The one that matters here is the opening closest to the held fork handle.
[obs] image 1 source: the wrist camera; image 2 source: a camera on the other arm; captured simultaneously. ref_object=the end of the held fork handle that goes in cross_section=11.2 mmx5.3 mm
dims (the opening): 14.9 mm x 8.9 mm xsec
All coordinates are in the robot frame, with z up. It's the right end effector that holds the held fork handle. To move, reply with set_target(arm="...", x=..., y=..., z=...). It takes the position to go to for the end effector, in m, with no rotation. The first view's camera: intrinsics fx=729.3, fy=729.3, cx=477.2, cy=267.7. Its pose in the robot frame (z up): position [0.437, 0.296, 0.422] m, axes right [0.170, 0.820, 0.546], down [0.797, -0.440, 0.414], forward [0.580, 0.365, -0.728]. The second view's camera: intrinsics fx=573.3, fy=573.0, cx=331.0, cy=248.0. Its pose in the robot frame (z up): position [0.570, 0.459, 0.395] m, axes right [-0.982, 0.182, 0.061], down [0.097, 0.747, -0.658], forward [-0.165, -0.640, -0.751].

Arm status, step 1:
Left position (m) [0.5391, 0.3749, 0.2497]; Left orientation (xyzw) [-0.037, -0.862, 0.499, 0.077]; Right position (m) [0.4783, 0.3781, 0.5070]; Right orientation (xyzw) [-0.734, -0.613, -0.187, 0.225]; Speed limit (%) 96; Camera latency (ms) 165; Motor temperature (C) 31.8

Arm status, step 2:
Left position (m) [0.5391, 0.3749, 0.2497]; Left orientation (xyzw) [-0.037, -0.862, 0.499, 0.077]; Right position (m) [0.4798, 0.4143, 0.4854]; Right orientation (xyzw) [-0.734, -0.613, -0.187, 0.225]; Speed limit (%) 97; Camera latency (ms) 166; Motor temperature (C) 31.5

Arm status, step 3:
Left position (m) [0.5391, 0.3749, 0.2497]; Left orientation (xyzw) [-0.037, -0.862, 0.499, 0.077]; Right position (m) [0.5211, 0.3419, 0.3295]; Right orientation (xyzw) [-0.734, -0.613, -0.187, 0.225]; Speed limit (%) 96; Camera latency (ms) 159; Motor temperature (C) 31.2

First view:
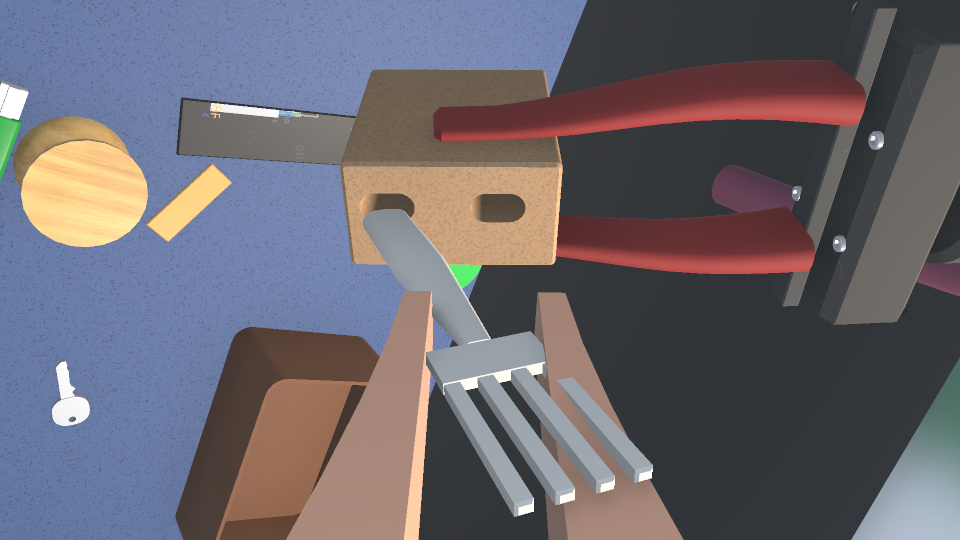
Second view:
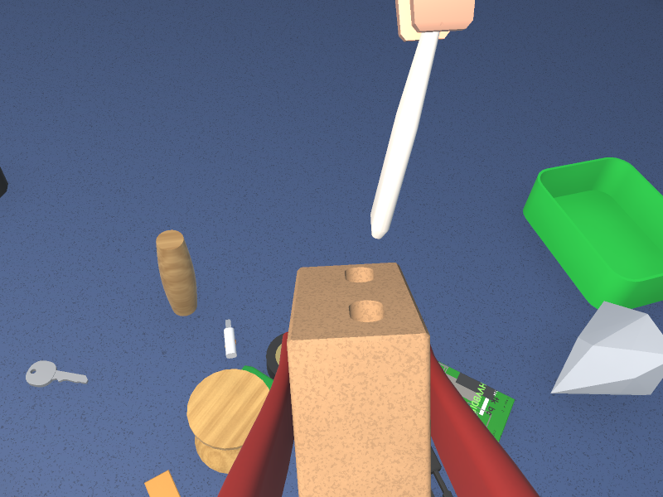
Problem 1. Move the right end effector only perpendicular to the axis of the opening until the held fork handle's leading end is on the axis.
set_target(arm="right", x=0.5265, y=0.3408, z=0.3287)
